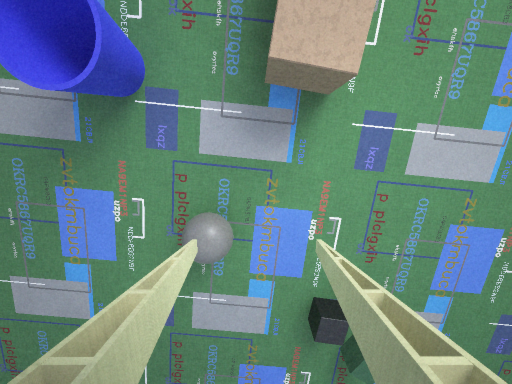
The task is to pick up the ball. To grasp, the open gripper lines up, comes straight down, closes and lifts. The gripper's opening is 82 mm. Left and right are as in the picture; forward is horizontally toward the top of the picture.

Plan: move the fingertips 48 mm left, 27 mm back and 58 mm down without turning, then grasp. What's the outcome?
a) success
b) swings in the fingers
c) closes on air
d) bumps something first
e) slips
a

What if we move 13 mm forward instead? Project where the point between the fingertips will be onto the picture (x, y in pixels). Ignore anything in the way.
(256, 227)

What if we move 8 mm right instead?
(267, 245)

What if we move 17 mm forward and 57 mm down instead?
(256, 200)

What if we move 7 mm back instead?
(256, 254)

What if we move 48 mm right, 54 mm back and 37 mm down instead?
(309, 281)

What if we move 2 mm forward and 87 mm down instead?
(256, 206)

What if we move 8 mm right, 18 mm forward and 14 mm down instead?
(266, 214)

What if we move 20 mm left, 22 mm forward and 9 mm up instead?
(224, 219)
